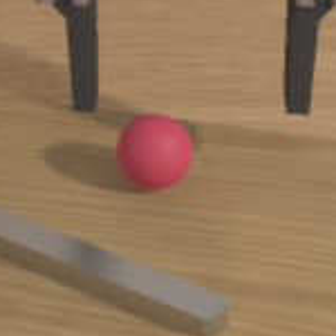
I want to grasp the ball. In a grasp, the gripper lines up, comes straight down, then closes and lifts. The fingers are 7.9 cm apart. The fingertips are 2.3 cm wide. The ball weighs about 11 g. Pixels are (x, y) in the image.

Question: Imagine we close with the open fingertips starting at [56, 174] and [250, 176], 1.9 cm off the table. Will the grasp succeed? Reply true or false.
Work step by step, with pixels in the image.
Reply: Way in: clear.
The fingers overlap it by 0.8 cm from their tips.
They only catch its edge, so the first finger pushes it aside.
Answer: false
